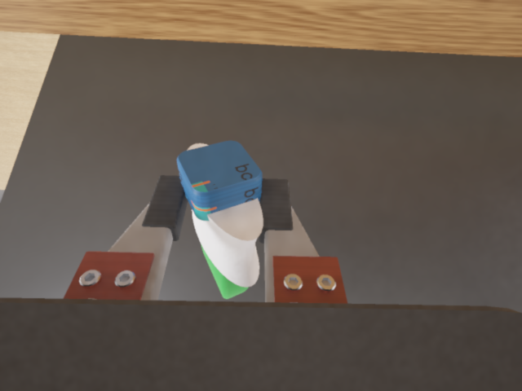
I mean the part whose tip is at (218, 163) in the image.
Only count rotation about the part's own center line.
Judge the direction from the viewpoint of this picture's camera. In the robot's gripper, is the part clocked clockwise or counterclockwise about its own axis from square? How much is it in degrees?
counterclockwise, 26.6°
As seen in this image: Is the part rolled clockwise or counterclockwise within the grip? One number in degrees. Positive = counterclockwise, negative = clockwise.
26.6
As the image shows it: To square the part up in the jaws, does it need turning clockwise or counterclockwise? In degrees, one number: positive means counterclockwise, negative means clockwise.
-26.6
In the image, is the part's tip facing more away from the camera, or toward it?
toward
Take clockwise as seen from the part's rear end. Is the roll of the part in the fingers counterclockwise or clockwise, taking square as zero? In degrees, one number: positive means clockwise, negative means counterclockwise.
26.6
